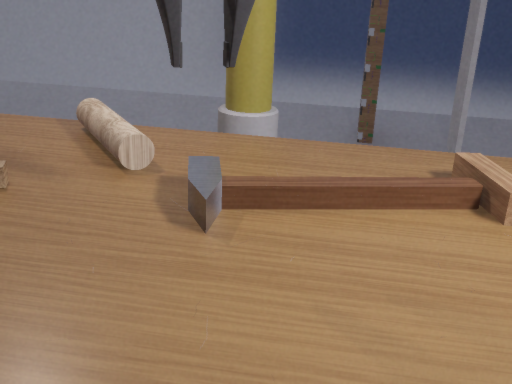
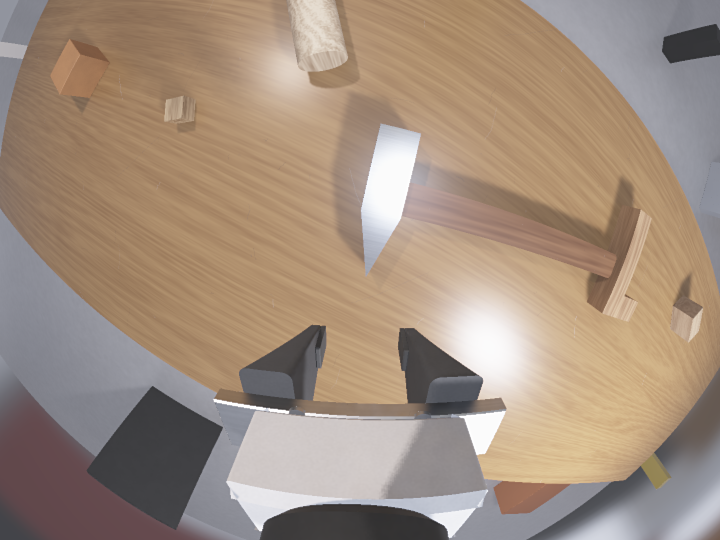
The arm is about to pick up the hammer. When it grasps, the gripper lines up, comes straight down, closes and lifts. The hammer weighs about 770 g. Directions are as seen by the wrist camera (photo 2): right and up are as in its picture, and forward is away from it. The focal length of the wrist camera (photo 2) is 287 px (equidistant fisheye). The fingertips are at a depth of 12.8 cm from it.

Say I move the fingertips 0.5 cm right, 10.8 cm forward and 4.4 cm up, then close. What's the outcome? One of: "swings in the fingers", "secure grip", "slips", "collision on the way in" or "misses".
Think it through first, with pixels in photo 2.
Open fingertips: (347, 252) and (387, 254)
Their height above the table: 1.8 cm
Way in: clear.
The fingers overlap it by 1.2 cm from their tips.
Width at the pads: 1.2 cm
Once gripped, the pads press on it about 15° from head-on.
Weight: about 770 g
Center of mass: (405, 194), 5.6 cm horizontally from the middle of where it's gripped
That's more twist than the pads can resist.
Answer: swings in the fingers

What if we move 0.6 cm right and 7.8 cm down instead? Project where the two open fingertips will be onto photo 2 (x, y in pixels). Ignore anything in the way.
(343, 469) and (404, 470)

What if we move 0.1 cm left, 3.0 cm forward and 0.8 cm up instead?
(331, 309) and (390, 311)
